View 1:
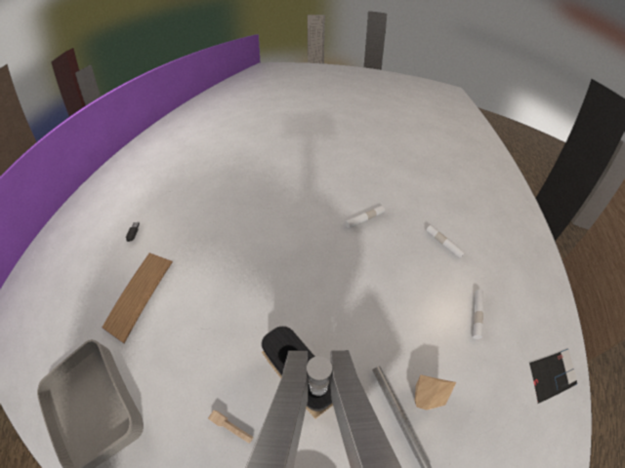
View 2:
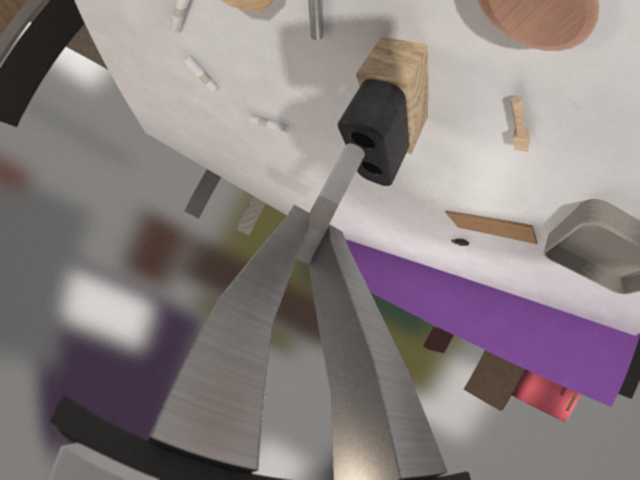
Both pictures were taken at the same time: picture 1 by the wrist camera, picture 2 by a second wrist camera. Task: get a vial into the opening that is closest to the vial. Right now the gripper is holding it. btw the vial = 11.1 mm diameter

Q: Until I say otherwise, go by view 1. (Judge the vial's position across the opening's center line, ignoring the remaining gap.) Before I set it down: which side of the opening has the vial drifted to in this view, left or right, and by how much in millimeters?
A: Right, 1 millimeter
